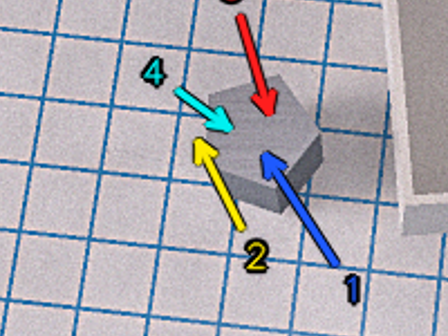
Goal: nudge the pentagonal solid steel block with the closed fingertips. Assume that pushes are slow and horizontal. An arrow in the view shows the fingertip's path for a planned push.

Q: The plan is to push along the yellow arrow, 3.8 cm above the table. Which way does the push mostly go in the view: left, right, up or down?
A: up

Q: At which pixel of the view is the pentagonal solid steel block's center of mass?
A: (261, 145)

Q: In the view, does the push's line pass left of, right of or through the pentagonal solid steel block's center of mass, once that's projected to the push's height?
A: Left of it

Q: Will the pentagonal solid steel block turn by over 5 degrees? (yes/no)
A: yes
